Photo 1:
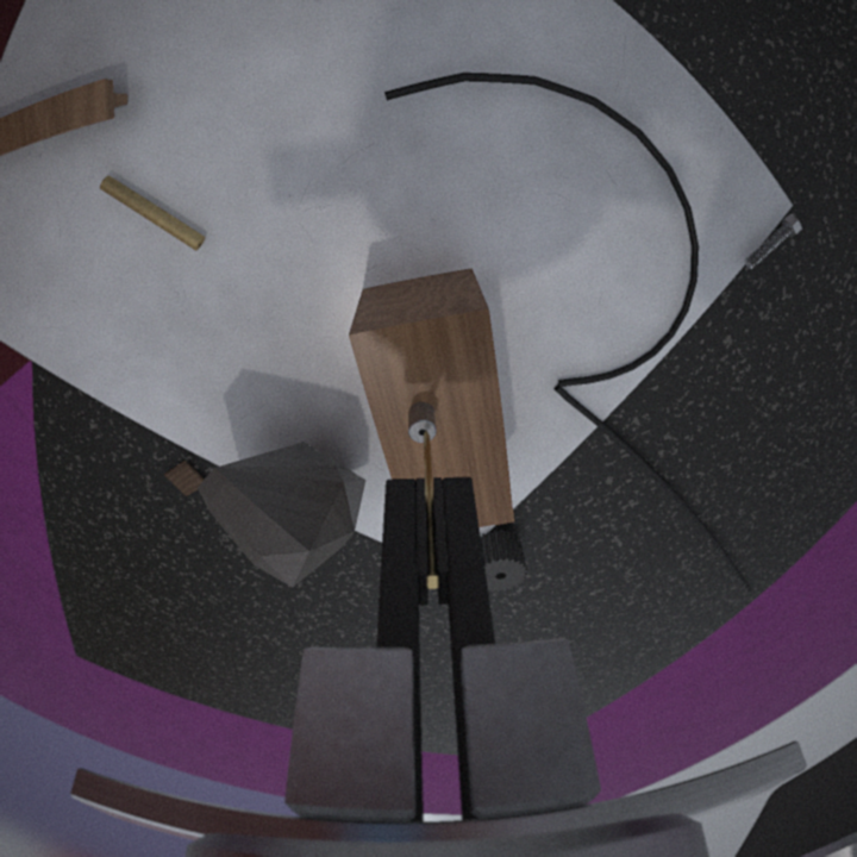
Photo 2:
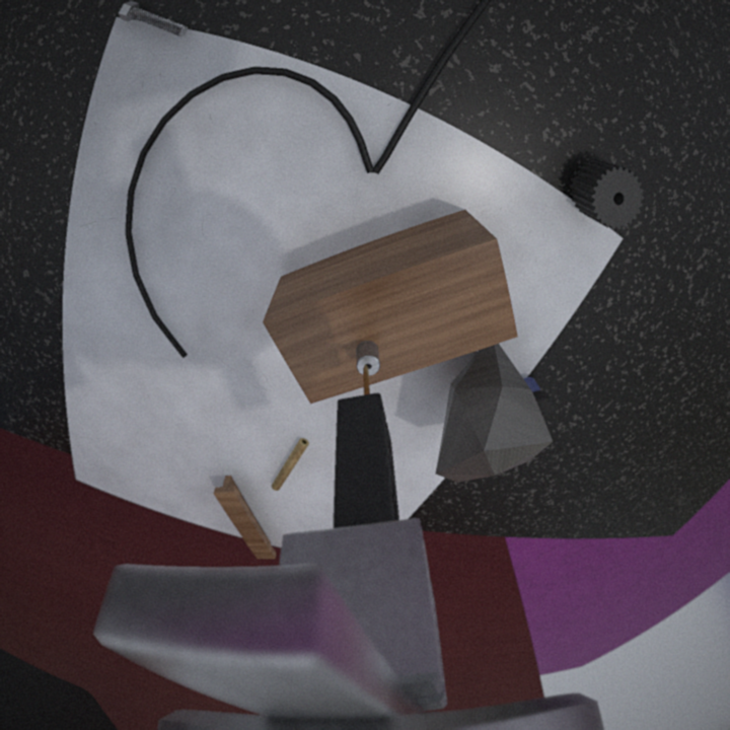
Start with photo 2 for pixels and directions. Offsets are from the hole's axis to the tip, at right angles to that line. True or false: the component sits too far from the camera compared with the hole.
False
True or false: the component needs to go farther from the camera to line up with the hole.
True
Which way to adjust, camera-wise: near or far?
Far.
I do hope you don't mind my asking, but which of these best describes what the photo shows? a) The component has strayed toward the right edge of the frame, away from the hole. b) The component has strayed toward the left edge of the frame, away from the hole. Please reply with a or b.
b
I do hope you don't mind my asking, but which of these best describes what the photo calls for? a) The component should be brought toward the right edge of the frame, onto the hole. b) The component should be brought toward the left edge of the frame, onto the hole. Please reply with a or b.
a
